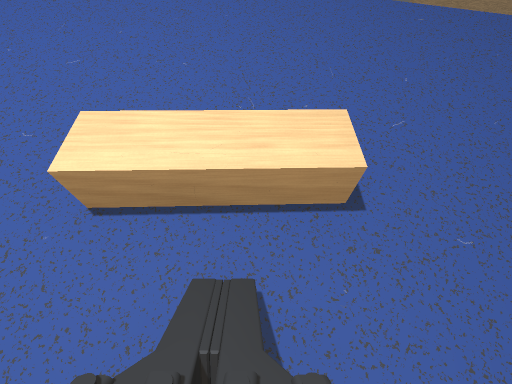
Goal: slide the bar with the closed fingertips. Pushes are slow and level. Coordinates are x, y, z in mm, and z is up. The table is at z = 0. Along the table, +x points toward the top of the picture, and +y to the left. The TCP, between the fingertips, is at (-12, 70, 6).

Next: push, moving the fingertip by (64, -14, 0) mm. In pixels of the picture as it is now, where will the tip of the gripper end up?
(260, 161)

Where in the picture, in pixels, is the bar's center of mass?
(217, 158)

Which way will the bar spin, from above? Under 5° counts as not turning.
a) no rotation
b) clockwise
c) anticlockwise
c

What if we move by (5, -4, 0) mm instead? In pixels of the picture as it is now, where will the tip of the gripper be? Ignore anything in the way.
(235, 281)

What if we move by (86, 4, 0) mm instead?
(228, 130)

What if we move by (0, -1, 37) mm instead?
(215, 263)
